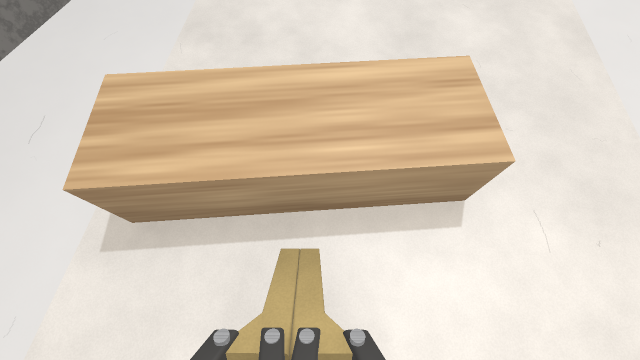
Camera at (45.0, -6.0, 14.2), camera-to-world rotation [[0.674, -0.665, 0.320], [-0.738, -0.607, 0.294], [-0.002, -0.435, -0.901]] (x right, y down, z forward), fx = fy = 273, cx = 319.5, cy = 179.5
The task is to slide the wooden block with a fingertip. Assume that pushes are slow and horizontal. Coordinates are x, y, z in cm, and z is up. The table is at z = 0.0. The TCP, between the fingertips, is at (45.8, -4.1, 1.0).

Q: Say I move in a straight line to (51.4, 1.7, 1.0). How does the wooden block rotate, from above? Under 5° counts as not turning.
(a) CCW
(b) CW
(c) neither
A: c

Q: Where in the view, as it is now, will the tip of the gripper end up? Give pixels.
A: (297, 125)

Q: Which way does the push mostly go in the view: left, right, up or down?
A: up

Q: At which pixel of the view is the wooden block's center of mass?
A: (296, 141)

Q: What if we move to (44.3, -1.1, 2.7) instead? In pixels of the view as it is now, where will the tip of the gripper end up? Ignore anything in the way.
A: (223, 238)
